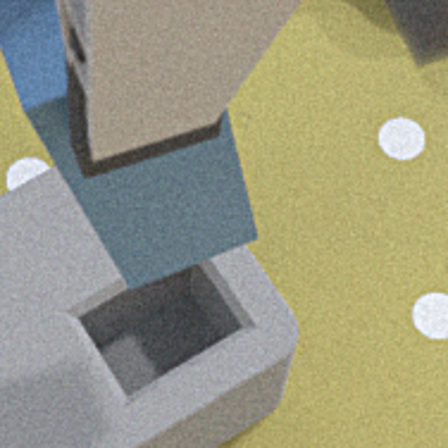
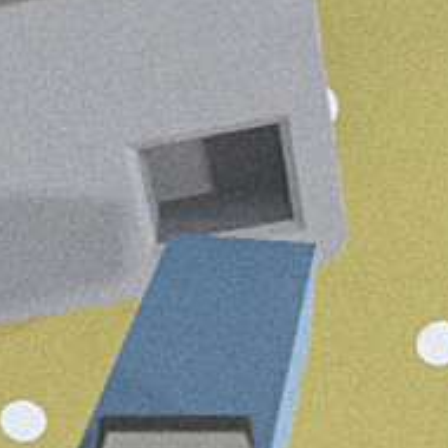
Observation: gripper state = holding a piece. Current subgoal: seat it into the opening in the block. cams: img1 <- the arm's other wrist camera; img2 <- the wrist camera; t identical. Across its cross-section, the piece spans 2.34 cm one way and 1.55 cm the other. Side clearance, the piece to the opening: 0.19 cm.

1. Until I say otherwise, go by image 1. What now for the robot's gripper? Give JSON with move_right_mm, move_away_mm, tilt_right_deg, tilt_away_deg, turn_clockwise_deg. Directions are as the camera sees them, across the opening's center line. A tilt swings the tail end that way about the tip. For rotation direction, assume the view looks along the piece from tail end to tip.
{"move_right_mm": -3.5, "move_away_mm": -1.8, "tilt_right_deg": 7, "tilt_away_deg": 5, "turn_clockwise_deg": -12}
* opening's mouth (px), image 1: [159, 319]
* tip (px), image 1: [178, 224]
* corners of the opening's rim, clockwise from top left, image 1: [76, 314], [191, 247], [243, 324], [126, 394]
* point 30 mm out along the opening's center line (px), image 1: [158, 267]
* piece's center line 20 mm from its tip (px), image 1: [163, 187]
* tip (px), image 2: [241, 282]
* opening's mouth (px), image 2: [216, 188]
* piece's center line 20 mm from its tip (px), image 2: [224, 337]
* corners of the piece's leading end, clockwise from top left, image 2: [170, 232], [316, 242], [310, 330], [170, 319]
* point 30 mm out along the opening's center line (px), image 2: [216, 247]
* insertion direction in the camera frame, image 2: [0.04, -0.52, 0.85]
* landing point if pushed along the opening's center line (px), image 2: [236, 186]
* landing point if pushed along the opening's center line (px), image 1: [177, 311]

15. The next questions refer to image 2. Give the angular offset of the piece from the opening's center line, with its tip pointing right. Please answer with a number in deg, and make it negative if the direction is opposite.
8

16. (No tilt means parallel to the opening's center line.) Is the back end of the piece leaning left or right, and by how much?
Left, 8°
